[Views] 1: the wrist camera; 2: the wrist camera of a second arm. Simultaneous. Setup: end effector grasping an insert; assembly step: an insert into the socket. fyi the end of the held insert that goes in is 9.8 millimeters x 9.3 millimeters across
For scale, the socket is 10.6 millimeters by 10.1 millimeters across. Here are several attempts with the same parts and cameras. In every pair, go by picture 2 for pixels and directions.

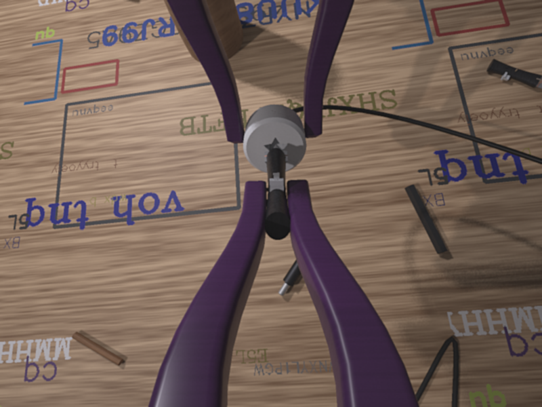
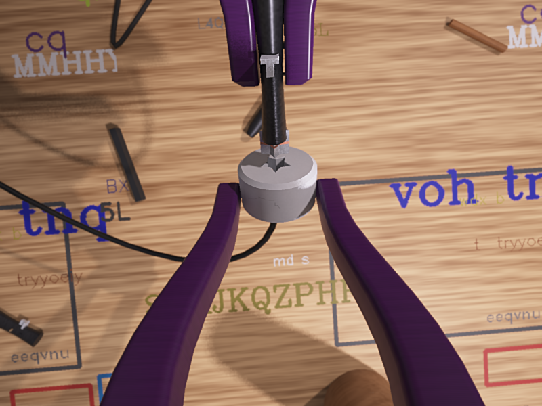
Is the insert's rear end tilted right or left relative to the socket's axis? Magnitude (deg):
0°
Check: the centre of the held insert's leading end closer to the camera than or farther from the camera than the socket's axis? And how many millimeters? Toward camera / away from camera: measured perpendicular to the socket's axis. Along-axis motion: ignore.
0.0 mm
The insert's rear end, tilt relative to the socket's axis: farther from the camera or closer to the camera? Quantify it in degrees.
0°
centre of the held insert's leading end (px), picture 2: (275, 151)

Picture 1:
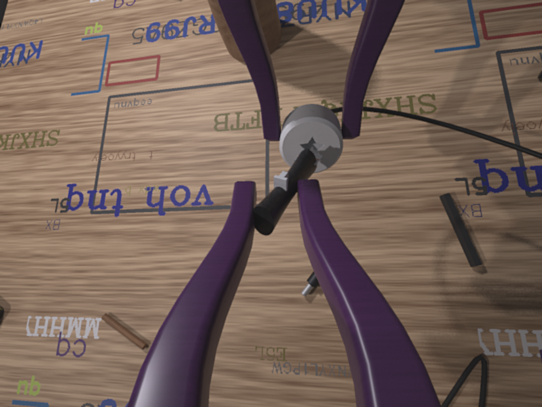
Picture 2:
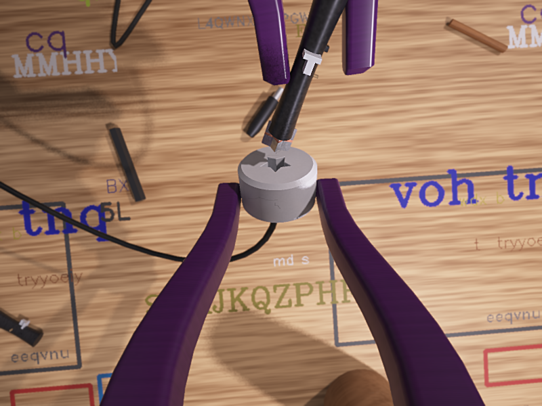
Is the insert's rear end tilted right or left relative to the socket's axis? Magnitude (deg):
21° right
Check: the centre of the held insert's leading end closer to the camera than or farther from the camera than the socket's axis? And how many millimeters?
0.0 mm
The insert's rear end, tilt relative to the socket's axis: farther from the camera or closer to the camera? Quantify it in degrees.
2° closer
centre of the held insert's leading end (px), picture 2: (274, 145)

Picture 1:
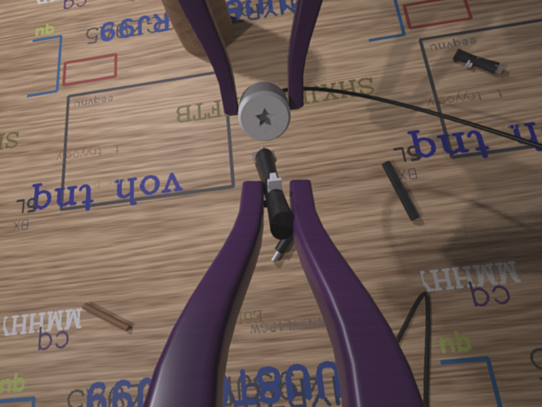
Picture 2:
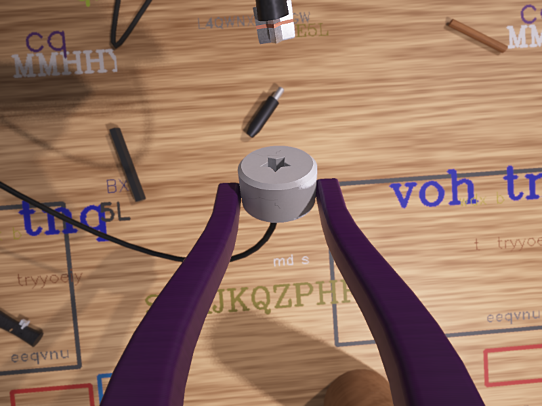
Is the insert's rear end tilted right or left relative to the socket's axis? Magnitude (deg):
7° left
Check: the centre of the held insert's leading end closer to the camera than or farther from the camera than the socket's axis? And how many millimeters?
1.1 mm closer
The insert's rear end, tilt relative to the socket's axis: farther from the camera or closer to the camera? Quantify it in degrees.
1° farther
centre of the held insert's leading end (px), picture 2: (277, 39)

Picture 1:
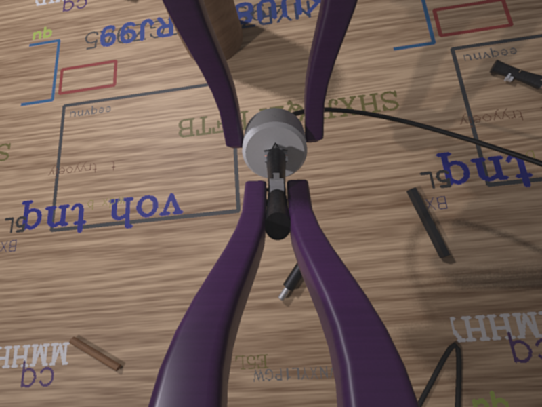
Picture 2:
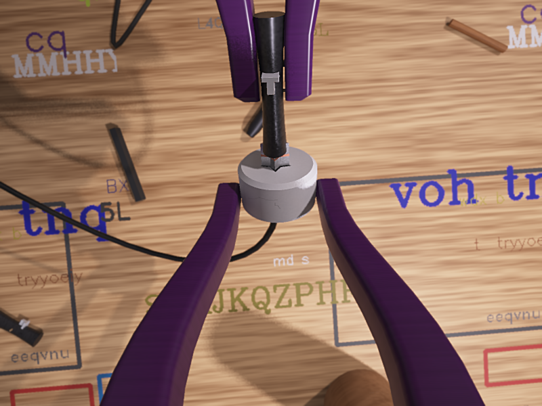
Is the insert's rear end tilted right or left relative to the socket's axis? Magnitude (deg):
0°
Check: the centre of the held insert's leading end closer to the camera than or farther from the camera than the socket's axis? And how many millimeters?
0.0 mm
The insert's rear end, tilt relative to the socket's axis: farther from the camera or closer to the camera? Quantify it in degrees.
0°
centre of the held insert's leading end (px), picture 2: (275, 162)
